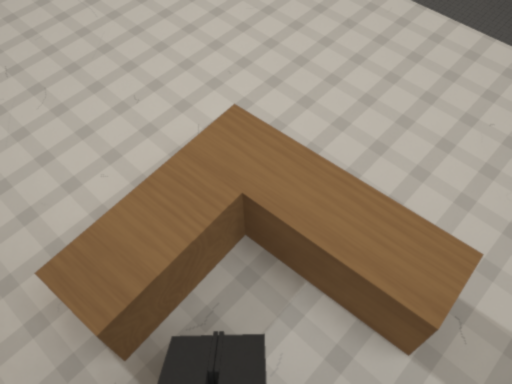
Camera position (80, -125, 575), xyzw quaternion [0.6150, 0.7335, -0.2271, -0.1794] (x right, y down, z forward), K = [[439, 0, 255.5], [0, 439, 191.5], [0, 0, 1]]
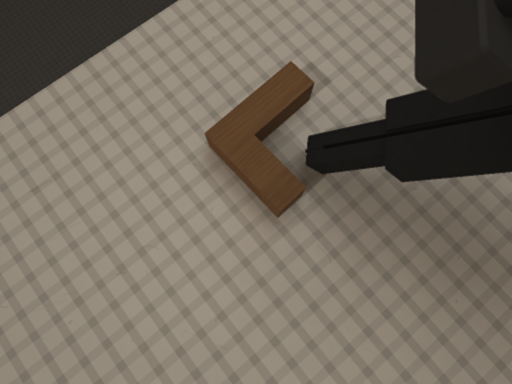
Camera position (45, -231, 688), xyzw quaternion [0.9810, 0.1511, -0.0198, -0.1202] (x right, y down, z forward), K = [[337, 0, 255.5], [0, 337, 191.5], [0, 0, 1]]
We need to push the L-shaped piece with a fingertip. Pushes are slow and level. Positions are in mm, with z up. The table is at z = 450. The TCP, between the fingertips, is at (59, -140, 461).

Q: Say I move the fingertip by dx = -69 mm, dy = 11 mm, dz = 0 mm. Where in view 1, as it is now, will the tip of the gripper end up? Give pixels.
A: (301, 157)

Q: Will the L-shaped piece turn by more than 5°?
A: Yes
